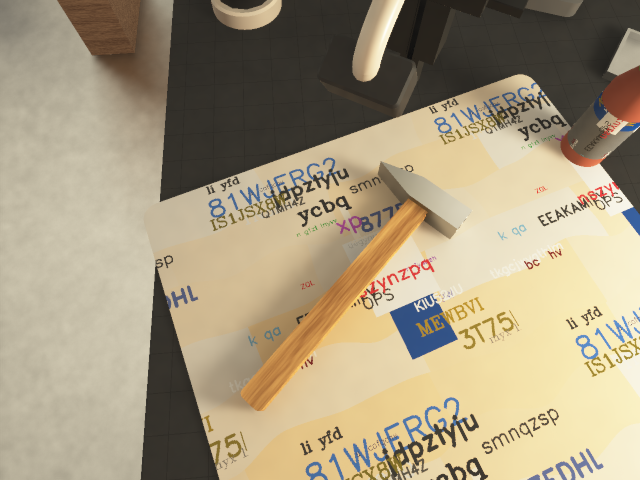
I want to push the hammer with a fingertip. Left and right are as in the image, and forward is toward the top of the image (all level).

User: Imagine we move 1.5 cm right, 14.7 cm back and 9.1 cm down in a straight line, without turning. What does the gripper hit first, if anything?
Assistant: Nothing
